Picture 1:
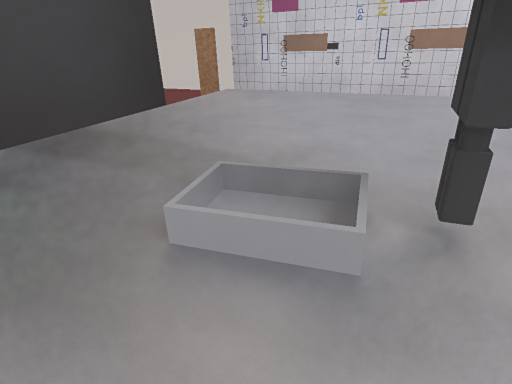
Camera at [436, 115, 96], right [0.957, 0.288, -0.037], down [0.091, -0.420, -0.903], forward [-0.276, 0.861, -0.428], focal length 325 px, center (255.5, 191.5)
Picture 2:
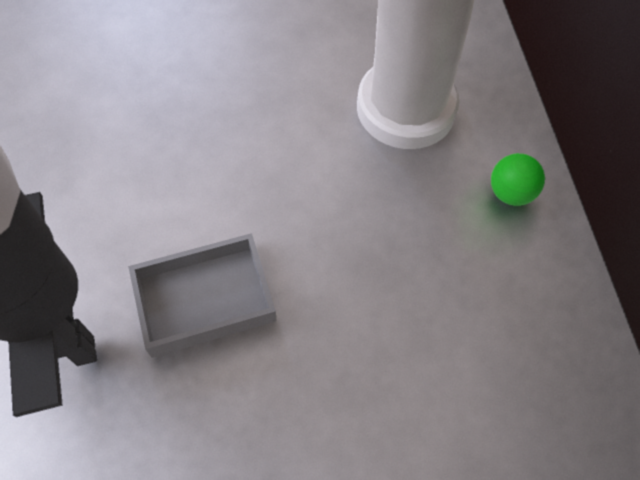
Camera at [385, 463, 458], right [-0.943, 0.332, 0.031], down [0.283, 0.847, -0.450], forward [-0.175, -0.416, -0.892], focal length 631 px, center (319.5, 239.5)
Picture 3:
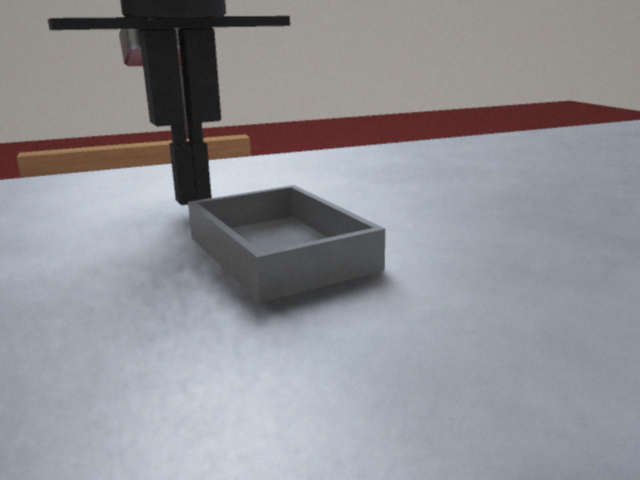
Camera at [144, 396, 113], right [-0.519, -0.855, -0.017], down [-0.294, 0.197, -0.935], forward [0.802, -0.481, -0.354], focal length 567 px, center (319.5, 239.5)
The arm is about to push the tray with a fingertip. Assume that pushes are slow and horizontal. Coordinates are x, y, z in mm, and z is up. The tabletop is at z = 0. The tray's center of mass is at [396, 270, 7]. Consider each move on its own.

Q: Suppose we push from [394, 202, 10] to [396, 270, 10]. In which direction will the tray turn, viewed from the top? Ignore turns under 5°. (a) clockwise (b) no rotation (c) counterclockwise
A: b

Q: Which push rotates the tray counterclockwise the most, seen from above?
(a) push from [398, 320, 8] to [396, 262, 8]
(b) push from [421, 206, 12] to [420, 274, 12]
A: (b)

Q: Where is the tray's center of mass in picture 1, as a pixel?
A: [274, 211]

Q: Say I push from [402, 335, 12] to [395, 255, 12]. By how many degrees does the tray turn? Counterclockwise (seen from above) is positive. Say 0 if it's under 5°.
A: 0

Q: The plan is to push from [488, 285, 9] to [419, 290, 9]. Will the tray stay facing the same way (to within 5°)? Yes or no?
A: No

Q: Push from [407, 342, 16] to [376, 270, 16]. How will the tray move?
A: It slides, and turns counterclockwise by about 30° (seen from above).

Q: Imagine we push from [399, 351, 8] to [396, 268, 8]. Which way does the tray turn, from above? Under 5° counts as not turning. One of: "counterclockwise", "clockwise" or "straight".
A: straight

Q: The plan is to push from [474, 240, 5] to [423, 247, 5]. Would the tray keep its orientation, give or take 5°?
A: No.

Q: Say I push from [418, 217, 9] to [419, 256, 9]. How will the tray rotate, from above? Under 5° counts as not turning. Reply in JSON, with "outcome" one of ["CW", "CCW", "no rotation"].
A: {"outcome": "CCW"}
